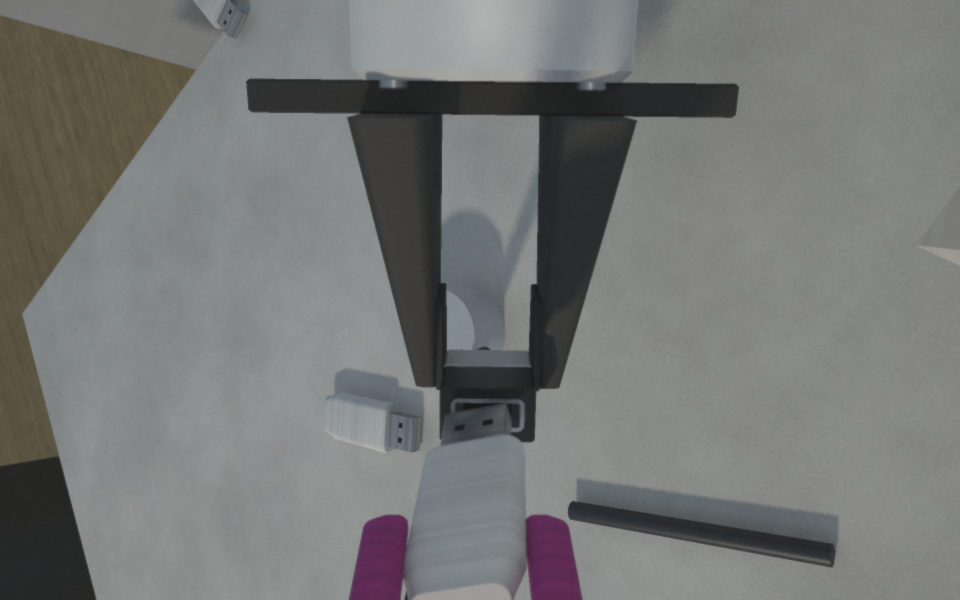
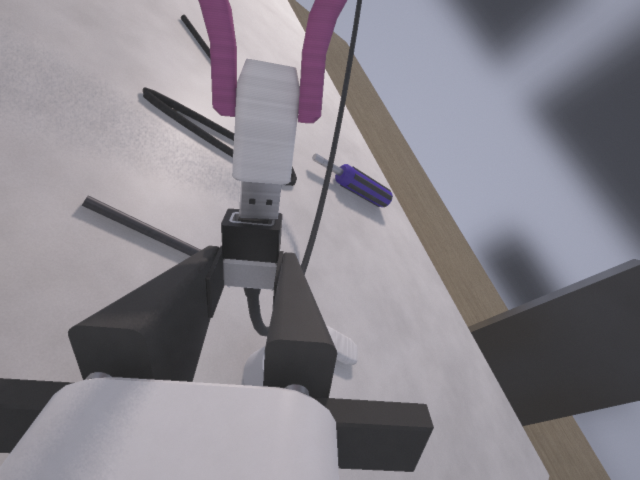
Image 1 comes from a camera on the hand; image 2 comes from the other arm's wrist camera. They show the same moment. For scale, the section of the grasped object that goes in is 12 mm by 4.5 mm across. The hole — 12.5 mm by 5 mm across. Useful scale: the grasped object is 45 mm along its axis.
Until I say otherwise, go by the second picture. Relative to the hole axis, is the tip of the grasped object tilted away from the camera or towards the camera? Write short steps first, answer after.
If it were straight, the grasped object would be seen about 60° from end-on
It's seen about 70° from end-on
Its rear end leans 70 - 60 = 10° away from the camera, so its tip points towards the camera
=> Towards

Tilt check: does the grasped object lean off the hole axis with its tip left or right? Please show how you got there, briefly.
Tip at (258, 216)
30 mm back along its center line: (266, 119)
If it were straight, that would be at (259, 122)
The difference has a component of 7.1 px right
At about 3.59 px/mm, that's 7.1 / 3.59 = 2.0 mm
Its rear end leans asin(2.0 / 30) = 4° that way, so its tip points left
=> Left

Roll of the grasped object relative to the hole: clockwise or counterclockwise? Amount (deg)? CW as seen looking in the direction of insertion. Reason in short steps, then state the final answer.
Across its tip, its midline runs from (239, 215) to (276, 217)
Matched to the hole, that would run from (239, 214) to (276, 219)
So it's rolled about 15° counterclockwise
=> 15 degrees counterclockwise

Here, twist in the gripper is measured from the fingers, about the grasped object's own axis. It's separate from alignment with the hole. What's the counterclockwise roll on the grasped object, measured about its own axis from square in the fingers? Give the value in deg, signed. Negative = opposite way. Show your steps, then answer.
Across its tip, its midline runs from (239, 215) to (276, 217)
Square in the fingers, that would run from (239, 214) to (276, 219)
So it's rolled about 15° counterclockwise
=> 15
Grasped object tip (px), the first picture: (478, 417)
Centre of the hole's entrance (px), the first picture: (487, 415)
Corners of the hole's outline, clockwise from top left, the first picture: (454, 402), (520, 403), (520, 428), (454, 427)
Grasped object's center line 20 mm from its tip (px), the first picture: (471, 485)
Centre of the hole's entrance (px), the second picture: (252, 218)
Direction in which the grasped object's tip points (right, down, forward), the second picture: [-0.15, 0.91, 0.38]
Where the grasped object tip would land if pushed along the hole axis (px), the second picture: (258, 219)
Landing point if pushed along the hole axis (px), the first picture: (478, 416)

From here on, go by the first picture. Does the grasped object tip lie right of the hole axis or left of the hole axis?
Left

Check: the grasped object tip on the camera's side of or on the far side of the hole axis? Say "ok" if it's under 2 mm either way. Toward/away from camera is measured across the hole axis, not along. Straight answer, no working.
ok
